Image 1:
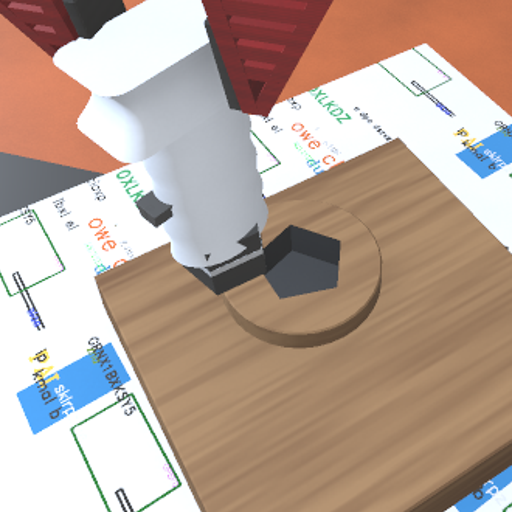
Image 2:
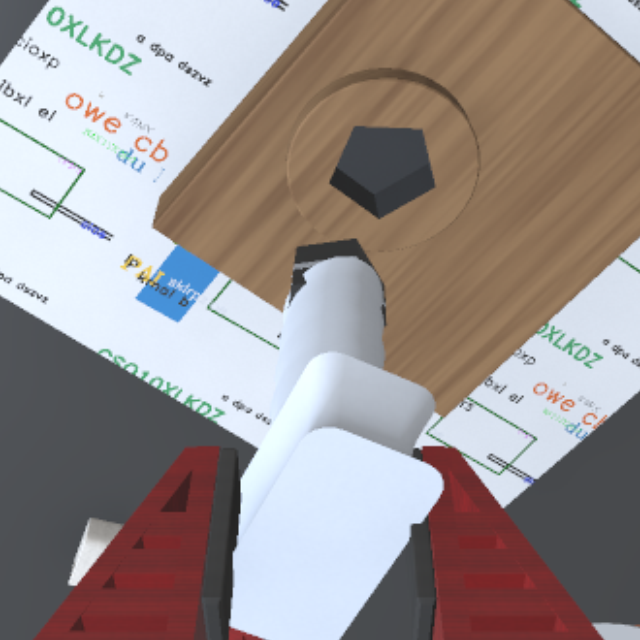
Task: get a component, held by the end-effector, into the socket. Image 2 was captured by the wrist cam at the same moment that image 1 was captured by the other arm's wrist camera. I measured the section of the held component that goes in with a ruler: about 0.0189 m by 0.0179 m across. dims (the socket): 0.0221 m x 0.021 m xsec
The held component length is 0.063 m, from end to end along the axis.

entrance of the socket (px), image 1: [300, 261]
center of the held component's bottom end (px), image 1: [228, 260]
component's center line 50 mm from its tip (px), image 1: [183, 82]
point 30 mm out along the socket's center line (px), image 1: [296, 176]
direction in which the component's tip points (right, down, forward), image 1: [0.09, 0.77, 0.63]
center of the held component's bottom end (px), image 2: [334, 275]
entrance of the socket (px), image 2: [384, 169]
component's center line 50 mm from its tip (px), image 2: [323, 472]
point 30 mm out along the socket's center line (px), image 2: [402, 249]
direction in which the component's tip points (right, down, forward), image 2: [0.03, -0.38, 0.93]
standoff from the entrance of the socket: 14.9 mm
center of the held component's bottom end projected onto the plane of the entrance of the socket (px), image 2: [330, 235]
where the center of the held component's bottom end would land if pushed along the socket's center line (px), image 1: [233, 299]

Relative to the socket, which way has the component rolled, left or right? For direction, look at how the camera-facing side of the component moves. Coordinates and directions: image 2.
left

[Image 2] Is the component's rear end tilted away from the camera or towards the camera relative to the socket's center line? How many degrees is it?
towards, 1°

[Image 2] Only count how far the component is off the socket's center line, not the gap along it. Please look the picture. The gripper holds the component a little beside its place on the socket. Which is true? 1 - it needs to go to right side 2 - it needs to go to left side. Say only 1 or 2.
1

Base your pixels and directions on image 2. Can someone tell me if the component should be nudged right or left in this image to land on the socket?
It should be nudged right.

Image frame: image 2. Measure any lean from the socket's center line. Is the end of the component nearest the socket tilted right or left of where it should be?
right

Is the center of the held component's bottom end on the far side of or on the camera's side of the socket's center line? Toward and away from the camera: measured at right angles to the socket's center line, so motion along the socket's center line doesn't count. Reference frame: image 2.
far side

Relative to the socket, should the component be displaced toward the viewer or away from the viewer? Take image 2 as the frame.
Toward the viewer
